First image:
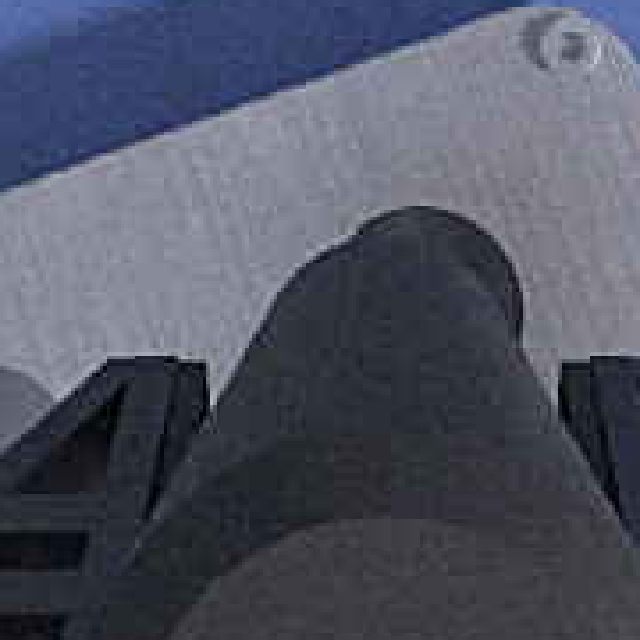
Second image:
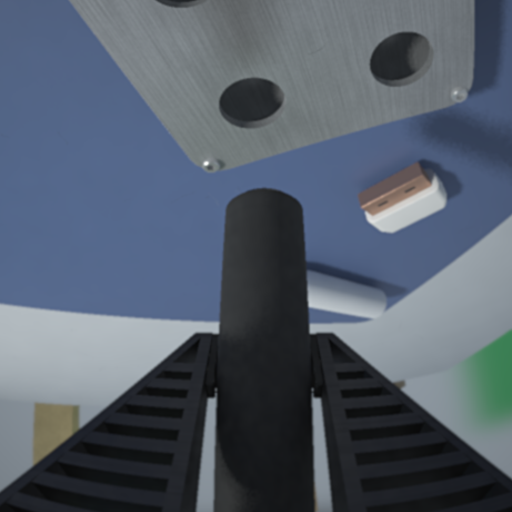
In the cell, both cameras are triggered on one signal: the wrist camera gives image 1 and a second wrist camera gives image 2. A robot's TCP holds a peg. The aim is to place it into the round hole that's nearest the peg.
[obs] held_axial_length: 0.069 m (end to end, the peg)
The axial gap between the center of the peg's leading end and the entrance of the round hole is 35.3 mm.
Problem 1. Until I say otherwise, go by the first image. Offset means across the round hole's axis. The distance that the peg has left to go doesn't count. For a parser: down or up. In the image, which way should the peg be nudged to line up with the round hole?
down

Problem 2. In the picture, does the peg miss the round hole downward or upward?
It misses upward in the picture.

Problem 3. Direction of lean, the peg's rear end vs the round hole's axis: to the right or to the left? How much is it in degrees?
right, 5°
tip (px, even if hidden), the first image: (383, 362)
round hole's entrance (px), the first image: (420, 311)
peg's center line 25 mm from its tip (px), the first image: (383, 436)
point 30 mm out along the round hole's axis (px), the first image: (393, 363)
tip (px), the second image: (264, 206)
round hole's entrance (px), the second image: (252, 104)
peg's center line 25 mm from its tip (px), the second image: (264, 307)
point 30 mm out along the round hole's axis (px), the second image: (261, 185)
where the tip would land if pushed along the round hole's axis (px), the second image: (253, 106)
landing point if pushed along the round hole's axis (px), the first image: (417, 301)
